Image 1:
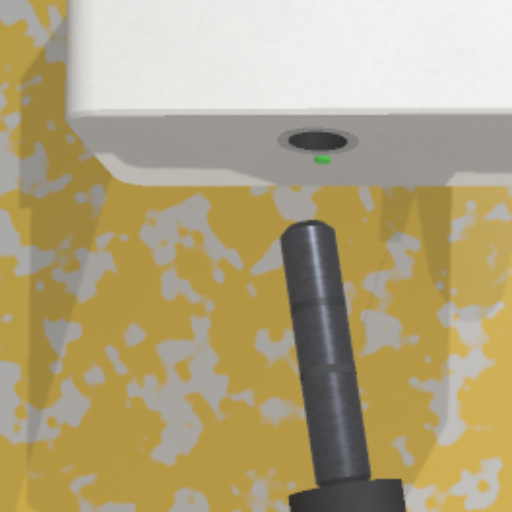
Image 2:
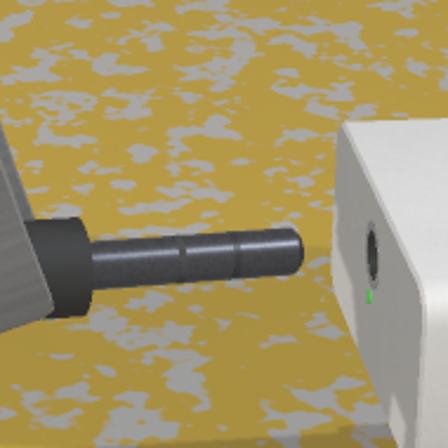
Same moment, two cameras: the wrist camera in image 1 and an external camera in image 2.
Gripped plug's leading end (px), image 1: [306, 226]
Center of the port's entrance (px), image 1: [317, 141]
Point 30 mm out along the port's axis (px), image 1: [313, 405]
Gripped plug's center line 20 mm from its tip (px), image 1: [331, 400]
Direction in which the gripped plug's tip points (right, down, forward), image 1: [-0.15, -0.99, 0.06]
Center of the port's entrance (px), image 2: [372, 255]
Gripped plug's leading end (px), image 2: [298, 250]
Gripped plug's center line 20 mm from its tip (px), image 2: [154, 261]
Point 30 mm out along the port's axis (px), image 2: [148, 265]
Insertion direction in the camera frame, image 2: [0.98, -0.03, 0.22]
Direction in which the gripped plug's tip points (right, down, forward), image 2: [0.92, -0.05, 0.38]
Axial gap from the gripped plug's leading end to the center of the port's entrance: 9.9 mm
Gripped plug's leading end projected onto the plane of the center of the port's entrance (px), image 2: [371, 247]
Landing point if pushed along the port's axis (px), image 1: [307, 139]
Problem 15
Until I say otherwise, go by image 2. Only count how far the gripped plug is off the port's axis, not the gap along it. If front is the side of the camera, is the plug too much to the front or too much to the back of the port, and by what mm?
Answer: Too much to the back, 0.7 mm.
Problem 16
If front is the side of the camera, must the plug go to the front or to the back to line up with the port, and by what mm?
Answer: To the front, 0.7 mm.
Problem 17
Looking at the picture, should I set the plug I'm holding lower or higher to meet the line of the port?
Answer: lower
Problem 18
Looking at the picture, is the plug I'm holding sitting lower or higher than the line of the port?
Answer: higher
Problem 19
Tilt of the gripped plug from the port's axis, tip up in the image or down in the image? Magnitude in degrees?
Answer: 1.5° up
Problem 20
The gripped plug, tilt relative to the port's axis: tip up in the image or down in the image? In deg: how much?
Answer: 1.5° up
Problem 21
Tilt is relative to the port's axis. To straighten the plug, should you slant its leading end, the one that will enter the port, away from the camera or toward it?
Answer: toward
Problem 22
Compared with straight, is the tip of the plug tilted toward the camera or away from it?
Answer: The tip is tilted 9.9° away from the camera.
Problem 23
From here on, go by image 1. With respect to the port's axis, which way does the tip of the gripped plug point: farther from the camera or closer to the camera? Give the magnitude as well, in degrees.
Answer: 4.0° farther
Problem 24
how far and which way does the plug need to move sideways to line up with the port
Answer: 1.2 mm right
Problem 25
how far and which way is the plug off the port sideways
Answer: 1.2 mm left
